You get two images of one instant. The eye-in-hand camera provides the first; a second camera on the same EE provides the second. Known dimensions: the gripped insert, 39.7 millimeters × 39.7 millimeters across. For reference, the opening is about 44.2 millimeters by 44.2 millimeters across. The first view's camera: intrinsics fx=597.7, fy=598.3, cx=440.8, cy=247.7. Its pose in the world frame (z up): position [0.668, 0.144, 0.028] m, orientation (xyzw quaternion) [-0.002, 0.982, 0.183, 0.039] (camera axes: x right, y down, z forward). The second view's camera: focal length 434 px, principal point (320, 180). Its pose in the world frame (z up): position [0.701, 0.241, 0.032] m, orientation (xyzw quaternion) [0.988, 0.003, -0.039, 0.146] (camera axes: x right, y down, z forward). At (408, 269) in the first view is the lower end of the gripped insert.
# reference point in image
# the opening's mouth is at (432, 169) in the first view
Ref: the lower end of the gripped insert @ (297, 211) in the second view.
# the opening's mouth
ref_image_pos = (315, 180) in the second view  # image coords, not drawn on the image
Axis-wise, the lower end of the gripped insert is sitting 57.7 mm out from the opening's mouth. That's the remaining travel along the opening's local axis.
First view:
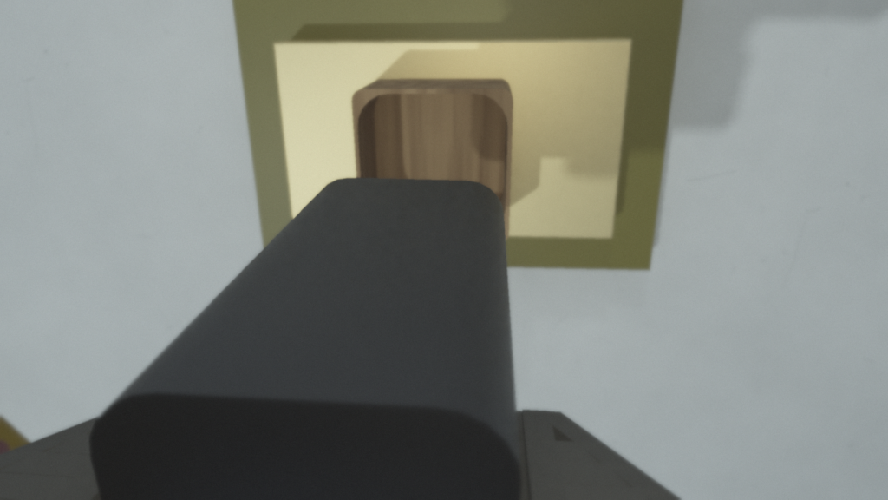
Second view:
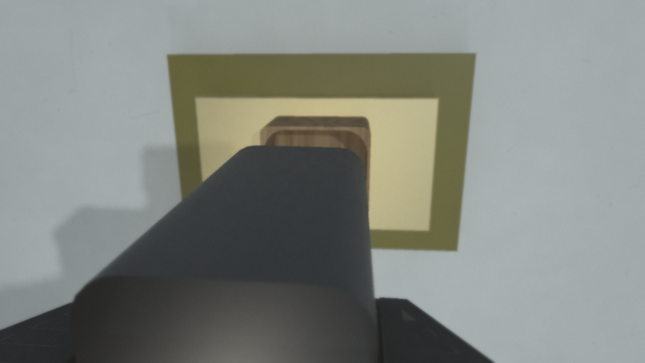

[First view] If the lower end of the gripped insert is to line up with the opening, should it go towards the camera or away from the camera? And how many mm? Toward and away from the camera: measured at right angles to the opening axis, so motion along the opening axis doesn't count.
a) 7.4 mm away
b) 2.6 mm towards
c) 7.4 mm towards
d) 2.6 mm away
c
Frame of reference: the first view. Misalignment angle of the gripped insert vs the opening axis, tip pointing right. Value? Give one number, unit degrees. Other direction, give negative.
0.0
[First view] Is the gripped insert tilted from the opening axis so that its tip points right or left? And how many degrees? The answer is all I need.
0.0°
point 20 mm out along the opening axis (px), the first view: (425, 186)
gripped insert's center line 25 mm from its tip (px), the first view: (390, 324)
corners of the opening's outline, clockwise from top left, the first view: (355, 93), (508, 93), (504, 239), (364, 237)
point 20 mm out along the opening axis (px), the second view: (310, 195)
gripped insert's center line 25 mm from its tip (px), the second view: (284, 247)
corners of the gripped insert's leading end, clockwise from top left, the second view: (229, 144), (366, 148), (361, 273), (235, 267)
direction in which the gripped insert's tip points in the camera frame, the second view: [0.08, -0.29, 0.95]
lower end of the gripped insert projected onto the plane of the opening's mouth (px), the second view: (314, 162)
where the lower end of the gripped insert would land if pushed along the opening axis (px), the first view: (433, 194)
